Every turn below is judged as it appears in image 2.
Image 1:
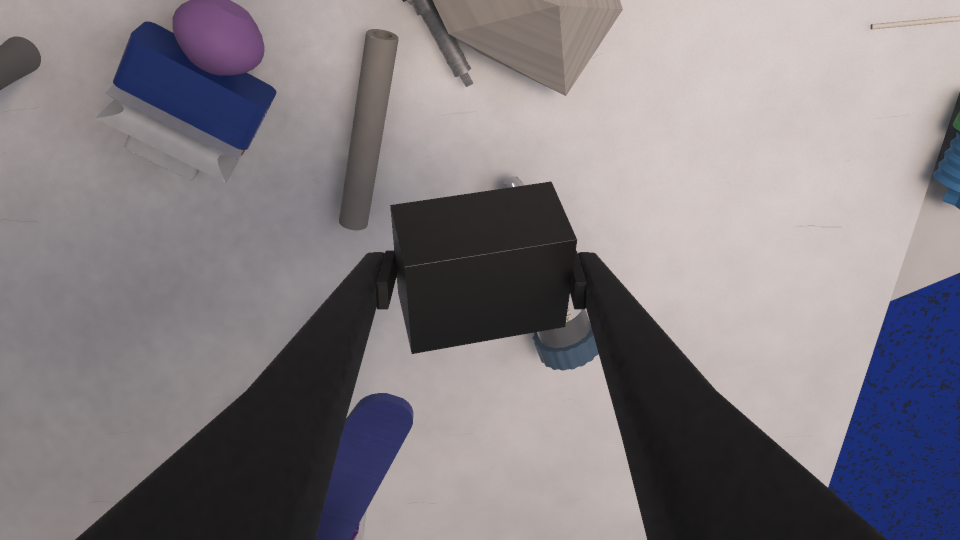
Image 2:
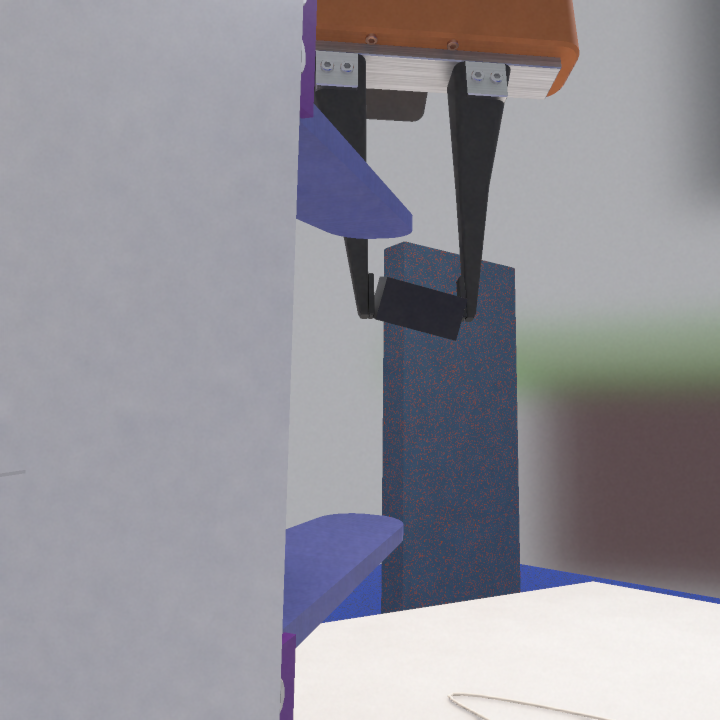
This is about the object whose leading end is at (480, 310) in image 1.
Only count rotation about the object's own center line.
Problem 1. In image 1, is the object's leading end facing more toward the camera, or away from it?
Away
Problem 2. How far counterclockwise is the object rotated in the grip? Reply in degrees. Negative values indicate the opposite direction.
-13
